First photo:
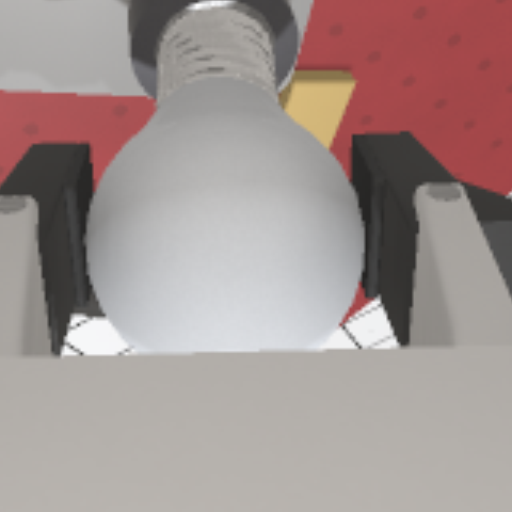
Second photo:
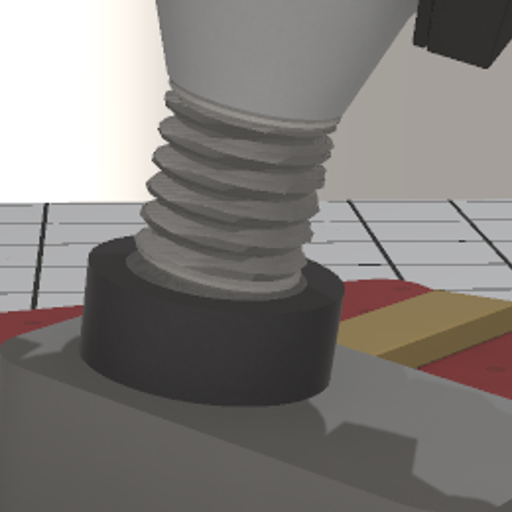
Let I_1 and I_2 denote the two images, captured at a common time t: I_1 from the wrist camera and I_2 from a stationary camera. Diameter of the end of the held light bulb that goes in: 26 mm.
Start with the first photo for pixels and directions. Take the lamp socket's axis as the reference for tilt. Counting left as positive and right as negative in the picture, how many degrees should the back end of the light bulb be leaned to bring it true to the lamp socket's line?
-5.3°
